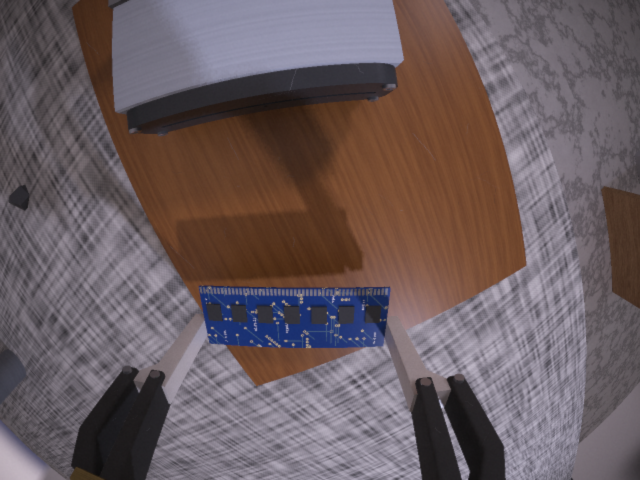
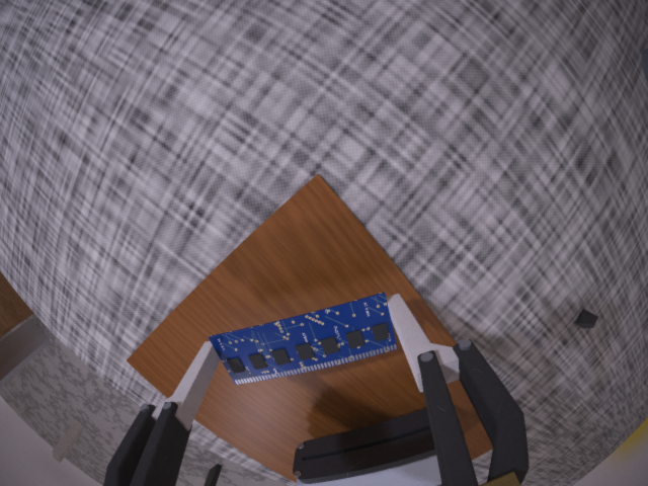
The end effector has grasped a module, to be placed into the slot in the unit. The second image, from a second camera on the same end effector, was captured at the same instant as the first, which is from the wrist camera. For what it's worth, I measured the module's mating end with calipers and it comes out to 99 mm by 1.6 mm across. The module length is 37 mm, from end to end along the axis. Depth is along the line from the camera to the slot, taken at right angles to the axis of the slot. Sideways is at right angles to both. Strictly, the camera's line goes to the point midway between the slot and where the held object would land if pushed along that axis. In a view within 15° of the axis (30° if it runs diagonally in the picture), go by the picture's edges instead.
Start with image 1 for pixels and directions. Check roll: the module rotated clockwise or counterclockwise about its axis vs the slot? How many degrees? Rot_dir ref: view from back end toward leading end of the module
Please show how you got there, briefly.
Across its leading end, its midline runs from (203, 285) to (385, 287)
Matched to the slot, that would run from (202, 287) to (384, 285)
So it's rolled about 3° counterclockwise
=> 3 degrees counterclockwise

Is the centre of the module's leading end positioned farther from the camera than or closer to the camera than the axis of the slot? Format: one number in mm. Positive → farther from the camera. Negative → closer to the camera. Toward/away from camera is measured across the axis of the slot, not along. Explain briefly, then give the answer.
Image 1: leading end at (292, 287), slot at (264, 104)
Image 2: leading end at (312, 370), slot at (363, 446)
Let g be the gap along the axis, d the offset away from image 1's camera, and s the offset to the right in image 1
s ≈ 0.0 mm
In image 1 it looks 86.7 mm out along the axis: 0.98 g + 0.19 d = 86.7
In image 2 it looks 52.5 mm out along the axis: 0.6 g + 0.7 d + 0.39 s = 52.5
Solving: g = 88.7 mm, d = -1.0 mm
=> -1.0

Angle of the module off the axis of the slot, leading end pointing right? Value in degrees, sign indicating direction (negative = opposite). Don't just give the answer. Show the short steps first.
Leading end at (292, 287)
30 mm back along its center line: (294, 337)
If it were straight, that would be at (301, 336)
The difference has a component of 6.8 px left
At about 1.84 px/mm, that's 6.8 / 1.84 = 3.7 mm
Its back end leans asin(3.7 / 30) = 7° that way, so its leading end points right
=> 7
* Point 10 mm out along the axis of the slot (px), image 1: (267, 125)
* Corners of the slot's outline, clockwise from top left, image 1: (162, 126), (374, 91), (372, 93), (165, 127)
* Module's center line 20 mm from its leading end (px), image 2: (301, 343)
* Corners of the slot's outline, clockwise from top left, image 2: (303, 457), (427, 425), (428, 429), (302, 460)
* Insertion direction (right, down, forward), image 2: [0.41, 0.87, 0.27]
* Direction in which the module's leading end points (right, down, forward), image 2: [0.29, 0.91, 0.28]
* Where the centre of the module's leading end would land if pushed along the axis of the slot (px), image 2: (363, 447)
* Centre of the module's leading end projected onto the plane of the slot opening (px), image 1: (264, 103)

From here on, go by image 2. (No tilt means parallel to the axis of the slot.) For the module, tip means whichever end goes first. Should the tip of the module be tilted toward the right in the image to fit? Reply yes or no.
yes
